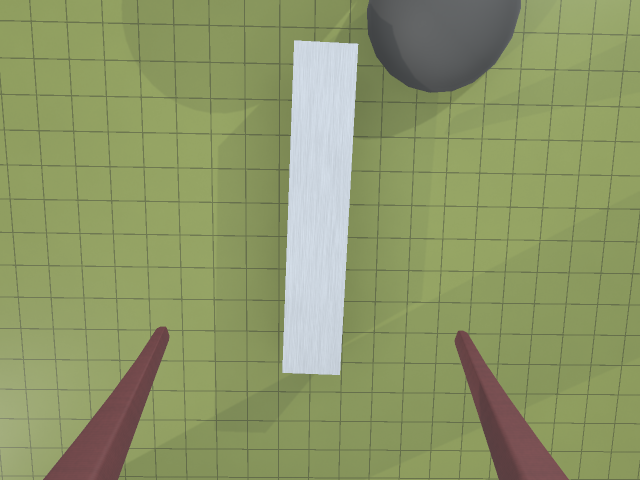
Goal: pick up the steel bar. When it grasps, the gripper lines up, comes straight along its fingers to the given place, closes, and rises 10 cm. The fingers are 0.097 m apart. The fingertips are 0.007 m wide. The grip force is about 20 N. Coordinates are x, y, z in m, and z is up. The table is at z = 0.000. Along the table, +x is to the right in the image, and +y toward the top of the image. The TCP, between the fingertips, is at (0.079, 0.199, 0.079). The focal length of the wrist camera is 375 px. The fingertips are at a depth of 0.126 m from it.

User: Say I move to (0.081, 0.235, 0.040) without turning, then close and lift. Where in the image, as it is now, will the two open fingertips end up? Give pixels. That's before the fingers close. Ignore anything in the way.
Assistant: (203, 217) and (430, 221)

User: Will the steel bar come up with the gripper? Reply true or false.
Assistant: false
